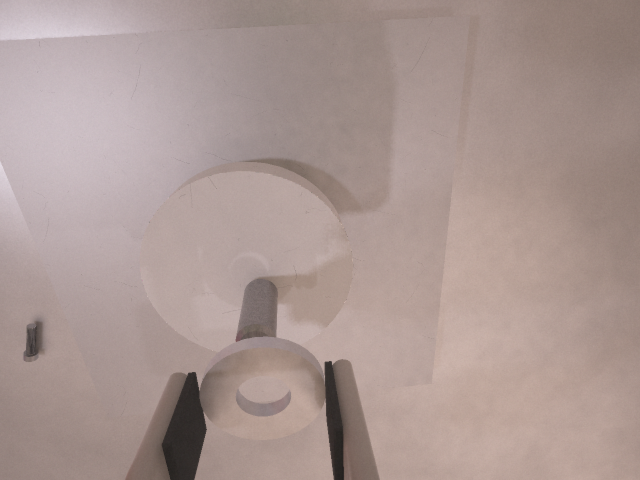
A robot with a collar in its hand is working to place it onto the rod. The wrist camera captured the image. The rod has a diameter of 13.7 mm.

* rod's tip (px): [255, 343]
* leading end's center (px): [264, 384]
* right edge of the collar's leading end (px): [323, 386]
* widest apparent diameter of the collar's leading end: 121 px
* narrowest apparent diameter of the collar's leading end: 90 px
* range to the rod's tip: 12.8 cm
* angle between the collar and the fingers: 4°
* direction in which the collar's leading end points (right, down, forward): [-0.08, -0.41, 0.91]
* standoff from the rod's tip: 13.9 mm
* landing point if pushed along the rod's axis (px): [266, 352]

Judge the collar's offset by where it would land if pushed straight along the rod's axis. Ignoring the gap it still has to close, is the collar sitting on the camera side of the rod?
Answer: No

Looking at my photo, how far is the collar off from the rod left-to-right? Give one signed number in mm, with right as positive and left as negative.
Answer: +3.9 mm

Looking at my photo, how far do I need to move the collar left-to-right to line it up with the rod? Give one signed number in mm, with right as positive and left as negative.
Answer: -3.9 mm
